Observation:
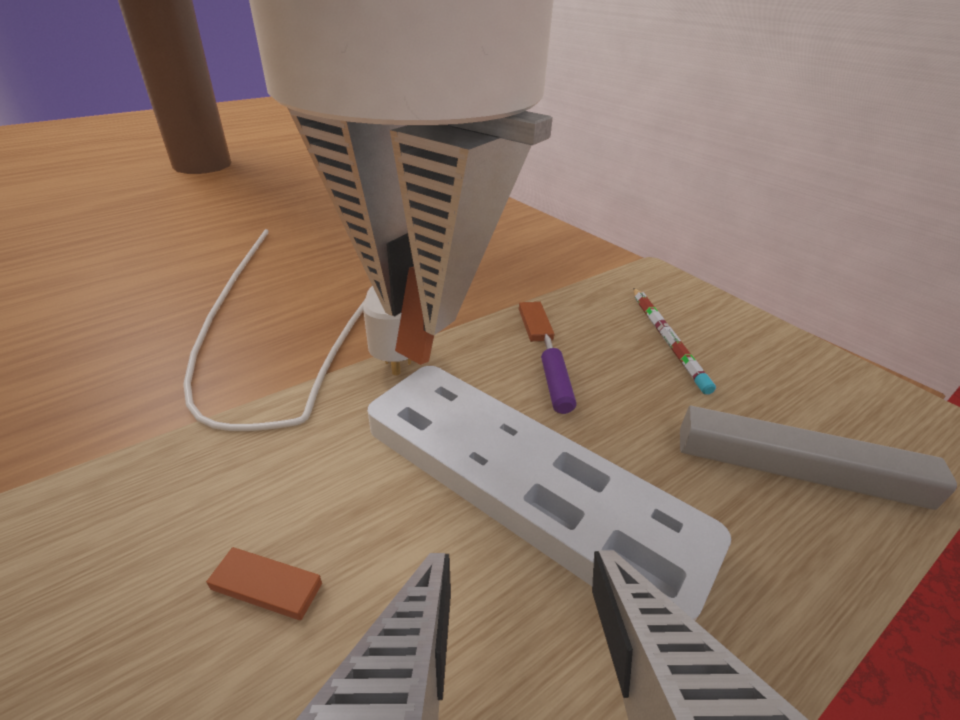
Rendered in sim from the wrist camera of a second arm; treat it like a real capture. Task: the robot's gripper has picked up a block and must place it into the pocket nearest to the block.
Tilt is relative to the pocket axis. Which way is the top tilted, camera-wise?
Away from the camera.
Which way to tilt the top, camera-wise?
Toward the camera.
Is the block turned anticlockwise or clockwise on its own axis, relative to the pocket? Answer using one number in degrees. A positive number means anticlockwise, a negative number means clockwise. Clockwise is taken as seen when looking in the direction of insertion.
+3
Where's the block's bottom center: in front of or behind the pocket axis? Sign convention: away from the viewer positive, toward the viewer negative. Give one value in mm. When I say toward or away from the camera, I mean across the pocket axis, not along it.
+1
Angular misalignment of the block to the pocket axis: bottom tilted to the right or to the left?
left
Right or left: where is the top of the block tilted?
right
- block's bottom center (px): x=411, y=357
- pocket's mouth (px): x=414, y=418
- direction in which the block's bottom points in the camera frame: [-0.22, 0.88, 0.42]
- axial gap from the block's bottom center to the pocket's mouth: 35 mm
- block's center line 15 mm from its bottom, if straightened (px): x=409, y=327
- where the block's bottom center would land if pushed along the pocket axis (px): x=415, y=416
